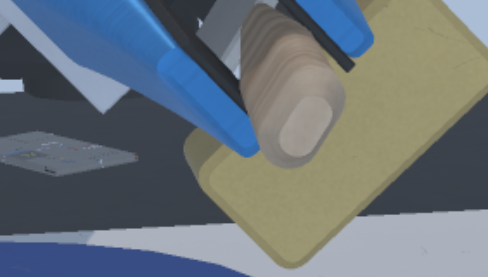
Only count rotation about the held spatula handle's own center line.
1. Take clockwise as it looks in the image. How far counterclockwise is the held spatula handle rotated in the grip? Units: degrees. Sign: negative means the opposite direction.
+15.4
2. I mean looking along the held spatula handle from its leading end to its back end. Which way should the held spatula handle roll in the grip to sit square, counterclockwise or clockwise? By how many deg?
15.4° clockwise
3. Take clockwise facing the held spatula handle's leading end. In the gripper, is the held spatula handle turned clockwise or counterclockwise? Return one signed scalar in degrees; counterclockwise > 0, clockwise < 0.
+15.4
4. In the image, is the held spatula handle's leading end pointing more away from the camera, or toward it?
toward
